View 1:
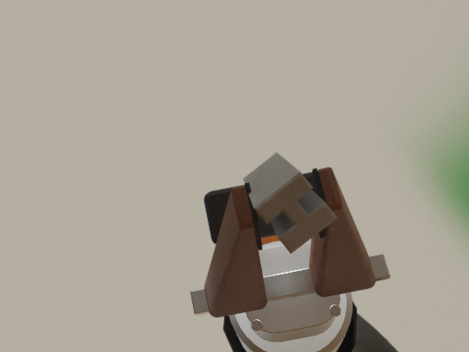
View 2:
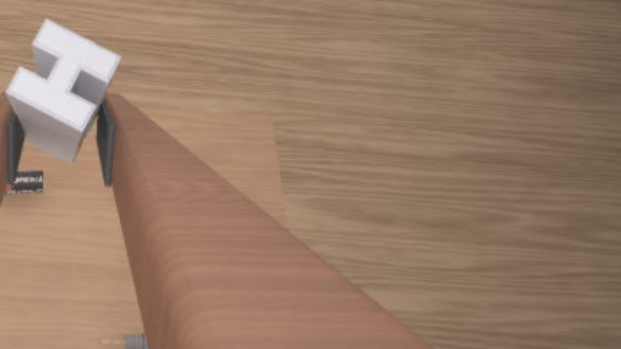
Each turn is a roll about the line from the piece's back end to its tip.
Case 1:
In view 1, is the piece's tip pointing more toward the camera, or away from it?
toward
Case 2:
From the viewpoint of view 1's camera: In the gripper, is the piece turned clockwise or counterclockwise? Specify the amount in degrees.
26° counterclockwise
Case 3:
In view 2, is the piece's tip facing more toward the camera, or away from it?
away
